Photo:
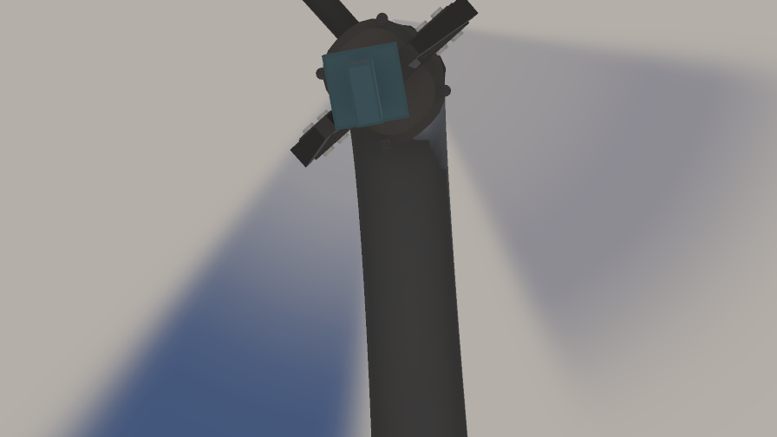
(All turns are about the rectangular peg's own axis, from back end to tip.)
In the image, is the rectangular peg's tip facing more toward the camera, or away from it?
toward
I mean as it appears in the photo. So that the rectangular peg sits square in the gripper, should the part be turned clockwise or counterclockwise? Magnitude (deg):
32° counterclockwise
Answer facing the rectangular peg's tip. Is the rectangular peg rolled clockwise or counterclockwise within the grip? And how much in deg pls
32° clockwise
